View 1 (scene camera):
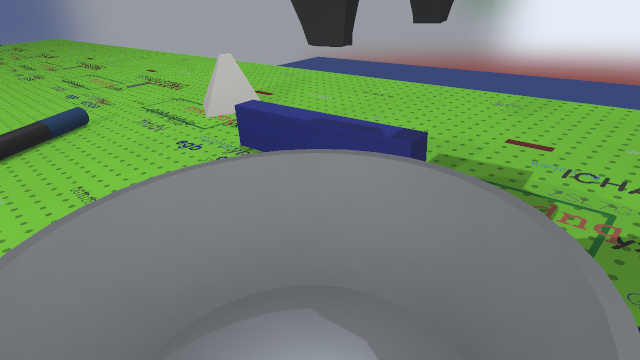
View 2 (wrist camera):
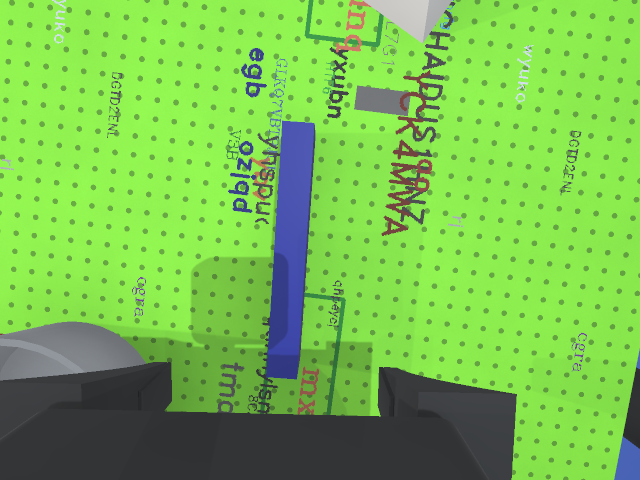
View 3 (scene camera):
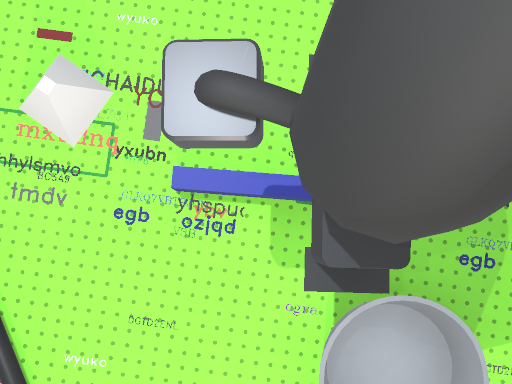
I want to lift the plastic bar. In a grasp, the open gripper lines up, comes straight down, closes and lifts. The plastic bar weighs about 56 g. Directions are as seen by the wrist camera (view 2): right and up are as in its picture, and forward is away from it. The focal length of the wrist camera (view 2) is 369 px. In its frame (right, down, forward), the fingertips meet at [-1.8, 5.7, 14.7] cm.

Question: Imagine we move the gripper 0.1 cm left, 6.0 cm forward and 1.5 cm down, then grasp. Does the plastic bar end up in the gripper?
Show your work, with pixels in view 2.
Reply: Open fingertips: [212, 368] and [358, 371]
Their height above the table: 1.7 cm
Way in: clear.
The fingers overlap it by 1.2 cm from their tips.
Width at the pads: 1.6 cm
Once gripped, the pads press on it head-on.
Weight: about 56 g
Center of mass: [292, 250], 6.4 cm horizontally from the middle of where it's gripped
The pads can hold that.
Answer: Yes

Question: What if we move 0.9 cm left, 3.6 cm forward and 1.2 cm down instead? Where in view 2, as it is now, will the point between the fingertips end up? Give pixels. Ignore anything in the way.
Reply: [265, 379]

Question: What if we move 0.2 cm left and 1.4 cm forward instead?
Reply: [273, 371]

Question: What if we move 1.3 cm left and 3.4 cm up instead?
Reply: [243, 297]

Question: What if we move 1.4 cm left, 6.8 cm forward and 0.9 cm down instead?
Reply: [265, 354]

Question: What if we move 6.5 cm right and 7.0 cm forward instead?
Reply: [400, 337]

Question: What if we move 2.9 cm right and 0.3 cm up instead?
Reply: [347, 375]
